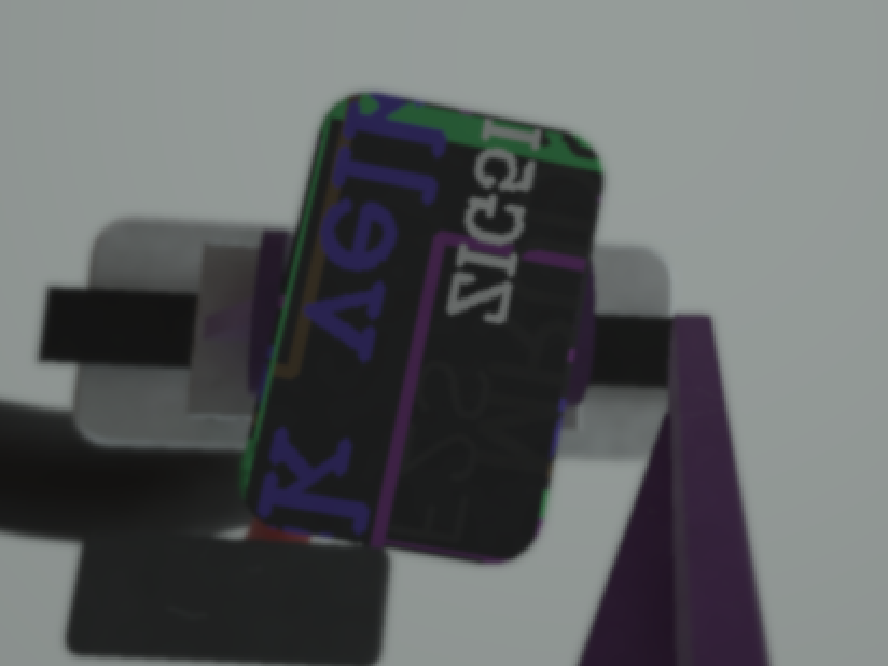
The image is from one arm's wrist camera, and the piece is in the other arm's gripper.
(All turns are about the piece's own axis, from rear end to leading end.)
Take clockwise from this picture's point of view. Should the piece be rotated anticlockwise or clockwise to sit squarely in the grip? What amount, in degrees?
8 deg anticlockwise

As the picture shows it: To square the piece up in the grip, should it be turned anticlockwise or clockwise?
anticlockwise
